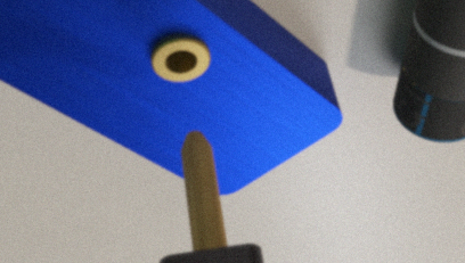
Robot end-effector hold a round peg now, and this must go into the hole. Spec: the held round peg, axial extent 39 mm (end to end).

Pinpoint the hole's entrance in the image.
(181, 62)
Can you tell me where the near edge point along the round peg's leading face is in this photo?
(193, 130)
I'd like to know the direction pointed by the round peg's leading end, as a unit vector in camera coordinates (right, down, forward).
[-0.14, -0.75, 0.64]
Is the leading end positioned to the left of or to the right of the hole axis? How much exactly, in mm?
right, 0.6 mm
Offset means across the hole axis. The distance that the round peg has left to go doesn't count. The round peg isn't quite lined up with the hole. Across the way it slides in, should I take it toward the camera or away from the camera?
toward
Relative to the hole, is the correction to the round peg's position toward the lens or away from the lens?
Toward the lens
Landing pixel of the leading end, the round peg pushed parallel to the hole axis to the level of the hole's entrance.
(188, 94)
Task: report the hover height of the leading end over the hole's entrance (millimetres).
10.9 mm
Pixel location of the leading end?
(194, 136)
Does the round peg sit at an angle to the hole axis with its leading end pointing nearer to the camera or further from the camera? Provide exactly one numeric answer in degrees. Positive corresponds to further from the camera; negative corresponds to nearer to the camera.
2
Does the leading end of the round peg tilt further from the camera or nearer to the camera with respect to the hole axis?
further
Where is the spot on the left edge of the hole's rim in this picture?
(164, 64)
